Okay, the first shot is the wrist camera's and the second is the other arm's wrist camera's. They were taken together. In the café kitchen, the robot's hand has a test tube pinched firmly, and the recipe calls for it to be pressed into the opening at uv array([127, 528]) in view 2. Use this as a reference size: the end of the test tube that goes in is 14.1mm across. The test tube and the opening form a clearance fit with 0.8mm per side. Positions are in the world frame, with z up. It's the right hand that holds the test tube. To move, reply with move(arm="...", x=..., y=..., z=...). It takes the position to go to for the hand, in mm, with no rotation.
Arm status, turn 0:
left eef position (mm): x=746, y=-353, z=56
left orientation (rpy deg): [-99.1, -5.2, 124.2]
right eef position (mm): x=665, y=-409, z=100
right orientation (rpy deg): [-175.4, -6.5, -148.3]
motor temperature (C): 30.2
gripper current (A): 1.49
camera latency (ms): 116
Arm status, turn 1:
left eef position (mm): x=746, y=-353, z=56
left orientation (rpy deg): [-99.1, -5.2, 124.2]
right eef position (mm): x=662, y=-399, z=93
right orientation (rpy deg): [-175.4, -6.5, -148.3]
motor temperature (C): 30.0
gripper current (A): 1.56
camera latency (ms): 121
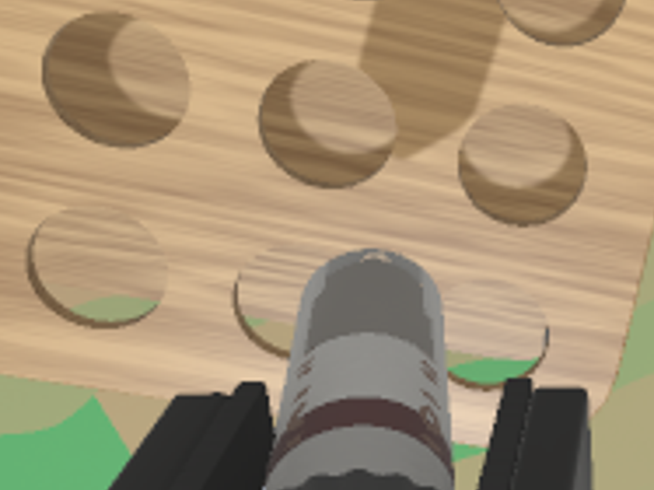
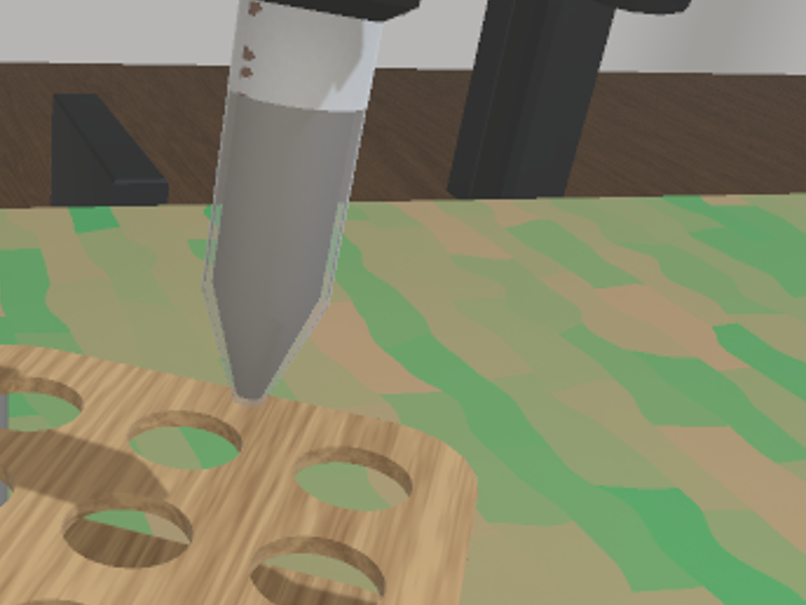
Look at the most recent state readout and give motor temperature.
30.0 C
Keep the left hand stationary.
move(arm="left", x=746, y=-353, z=56)
